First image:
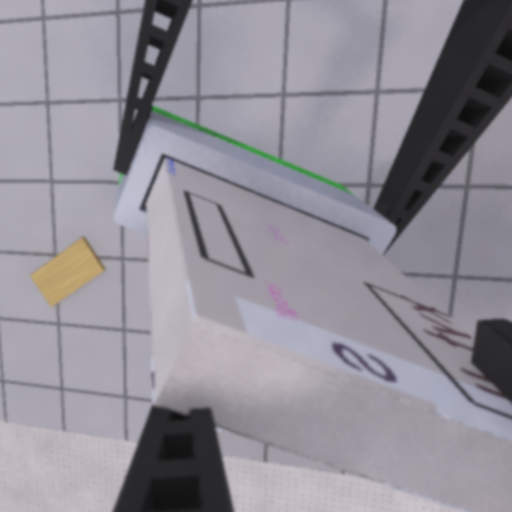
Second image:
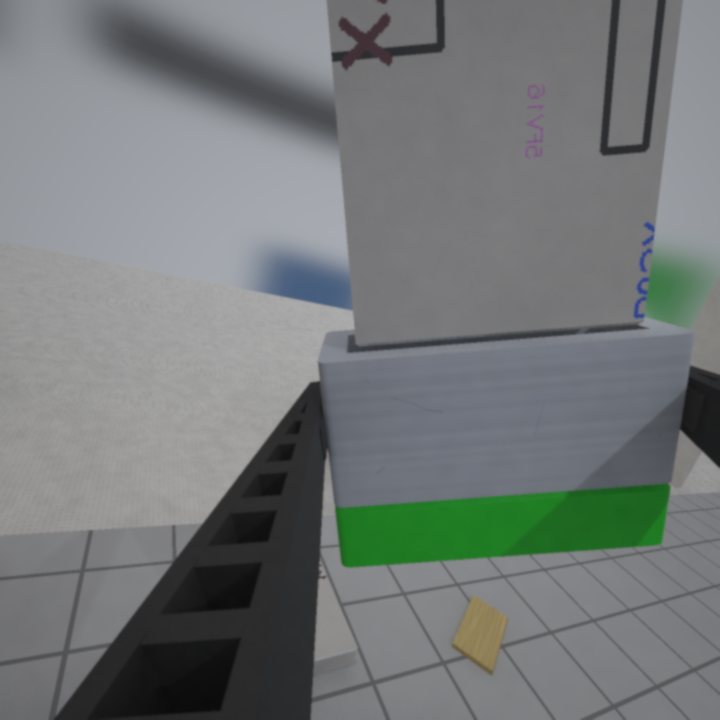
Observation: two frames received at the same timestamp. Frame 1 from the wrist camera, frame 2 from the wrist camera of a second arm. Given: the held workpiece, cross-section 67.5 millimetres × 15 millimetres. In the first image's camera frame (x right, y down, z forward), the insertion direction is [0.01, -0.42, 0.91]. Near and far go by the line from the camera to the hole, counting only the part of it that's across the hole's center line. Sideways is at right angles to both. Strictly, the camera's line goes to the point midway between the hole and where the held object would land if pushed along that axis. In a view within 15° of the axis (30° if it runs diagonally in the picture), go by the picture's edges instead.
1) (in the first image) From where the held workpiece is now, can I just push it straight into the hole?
Yes. It's lined up and straight, so push it straight in.
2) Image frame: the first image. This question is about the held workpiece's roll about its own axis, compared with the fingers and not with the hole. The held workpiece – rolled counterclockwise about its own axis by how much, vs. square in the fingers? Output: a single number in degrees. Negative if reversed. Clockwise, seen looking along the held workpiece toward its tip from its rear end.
-27
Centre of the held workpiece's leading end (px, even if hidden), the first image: (256, 220)
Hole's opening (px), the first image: (255, 224)
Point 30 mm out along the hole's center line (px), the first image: (274, 255)
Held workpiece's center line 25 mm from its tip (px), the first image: (271, 245)
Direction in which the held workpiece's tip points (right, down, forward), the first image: [0.01, -0.41, 0.91]
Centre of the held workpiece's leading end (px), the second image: (489, 329)
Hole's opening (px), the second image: (485, 332)
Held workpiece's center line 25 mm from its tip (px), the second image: (490, 225)
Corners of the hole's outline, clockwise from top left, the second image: (348, 335), (604, 314), (650, 328), (346, 353)
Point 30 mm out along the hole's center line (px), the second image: (486, 208)
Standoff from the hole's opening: 1.0 mm
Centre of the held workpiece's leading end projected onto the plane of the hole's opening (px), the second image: (489, 333)
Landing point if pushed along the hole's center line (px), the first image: (255, 219)
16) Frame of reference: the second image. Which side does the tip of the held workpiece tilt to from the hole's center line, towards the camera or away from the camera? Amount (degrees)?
0°
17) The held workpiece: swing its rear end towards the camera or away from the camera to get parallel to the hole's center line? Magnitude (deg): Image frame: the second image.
0°
